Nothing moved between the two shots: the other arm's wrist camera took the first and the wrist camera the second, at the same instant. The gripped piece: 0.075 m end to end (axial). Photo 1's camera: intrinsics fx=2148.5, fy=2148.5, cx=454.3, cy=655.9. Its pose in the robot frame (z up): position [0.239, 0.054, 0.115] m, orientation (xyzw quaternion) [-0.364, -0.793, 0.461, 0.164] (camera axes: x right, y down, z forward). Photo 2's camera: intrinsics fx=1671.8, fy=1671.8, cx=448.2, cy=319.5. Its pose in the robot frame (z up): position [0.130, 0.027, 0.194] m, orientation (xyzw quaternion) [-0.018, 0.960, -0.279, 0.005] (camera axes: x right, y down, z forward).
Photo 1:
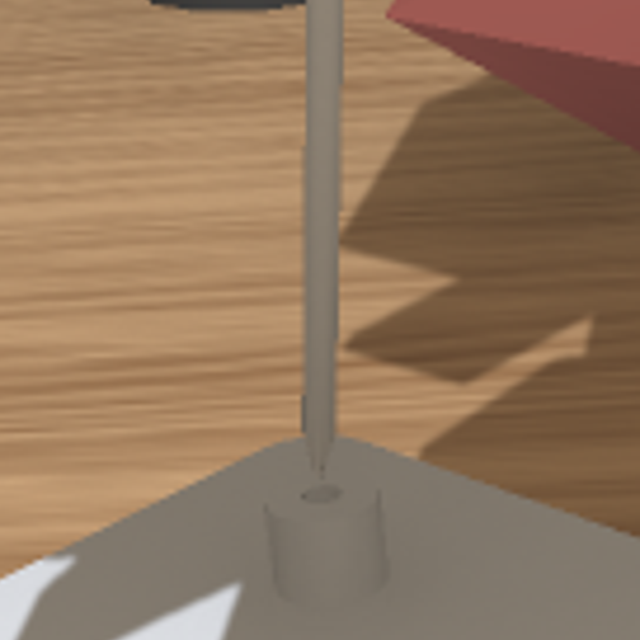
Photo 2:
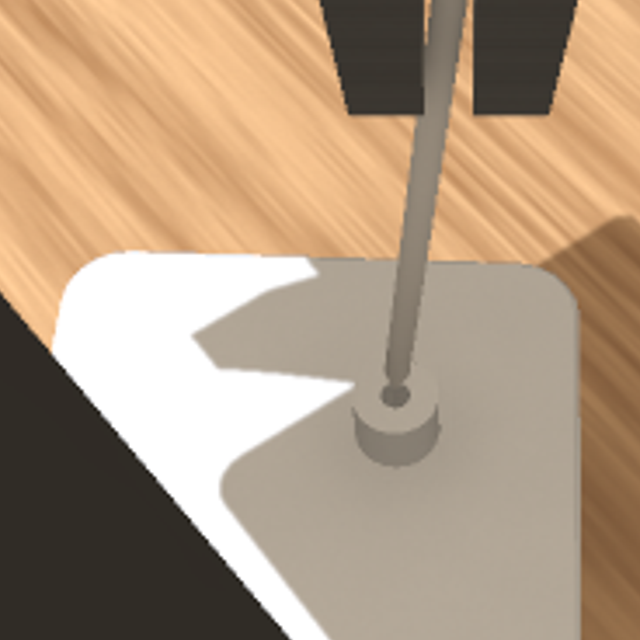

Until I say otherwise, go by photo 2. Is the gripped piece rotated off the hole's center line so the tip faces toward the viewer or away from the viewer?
away

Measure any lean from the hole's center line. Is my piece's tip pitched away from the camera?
Yes.

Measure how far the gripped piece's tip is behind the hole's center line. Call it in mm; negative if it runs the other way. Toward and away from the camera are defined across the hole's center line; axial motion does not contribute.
+0.1

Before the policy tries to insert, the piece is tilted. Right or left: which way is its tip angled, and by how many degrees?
Left, 5 degrees

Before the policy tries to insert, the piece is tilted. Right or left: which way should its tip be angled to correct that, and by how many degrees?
Right, 5 degrees
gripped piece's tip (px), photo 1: [318, 477]
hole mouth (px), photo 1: [321, 494]
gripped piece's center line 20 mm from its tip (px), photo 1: [321, 236]
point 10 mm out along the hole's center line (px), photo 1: [307, 379]
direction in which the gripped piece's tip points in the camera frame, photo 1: [-0.04, 0.86, 0.51]
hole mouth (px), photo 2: [395, 395]
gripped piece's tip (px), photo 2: [394, 386]
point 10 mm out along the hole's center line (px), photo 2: [392, 346]
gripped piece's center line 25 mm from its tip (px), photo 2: [410, 272]
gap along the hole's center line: 1.5 mm
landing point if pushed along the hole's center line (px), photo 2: [395, 394]
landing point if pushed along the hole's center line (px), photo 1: [320, 494]

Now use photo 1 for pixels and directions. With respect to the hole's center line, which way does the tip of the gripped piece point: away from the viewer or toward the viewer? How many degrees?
0°
